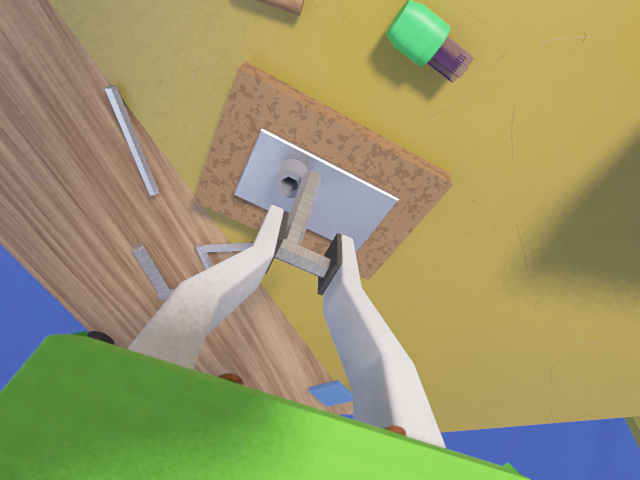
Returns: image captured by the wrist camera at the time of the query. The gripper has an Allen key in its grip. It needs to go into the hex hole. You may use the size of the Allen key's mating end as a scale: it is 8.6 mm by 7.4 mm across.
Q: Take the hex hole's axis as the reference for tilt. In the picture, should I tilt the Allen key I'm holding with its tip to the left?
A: Yes
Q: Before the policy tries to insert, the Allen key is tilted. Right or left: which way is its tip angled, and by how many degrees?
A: Right, 3 degrees
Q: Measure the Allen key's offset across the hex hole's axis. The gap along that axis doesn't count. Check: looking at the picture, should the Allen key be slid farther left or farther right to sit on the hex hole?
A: Farther left
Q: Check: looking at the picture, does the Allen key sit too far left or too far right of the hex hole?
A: Too far right
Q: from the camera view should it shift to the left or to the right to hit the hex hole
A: to the left
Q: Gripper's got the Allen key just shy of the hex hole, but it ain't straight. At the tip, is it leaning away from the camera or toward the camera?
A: Toward
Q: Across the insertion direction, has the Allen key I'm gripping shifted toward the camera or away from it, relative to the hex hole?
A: It has shifted toward the camera.
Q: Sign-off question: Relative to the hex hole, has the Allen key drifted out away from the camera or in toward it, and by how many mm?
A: In toward the camera, 10 mm
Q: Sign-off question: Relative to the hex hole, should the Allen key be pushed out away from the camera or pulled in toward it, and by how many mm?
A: Out away from the camera, 10 mm
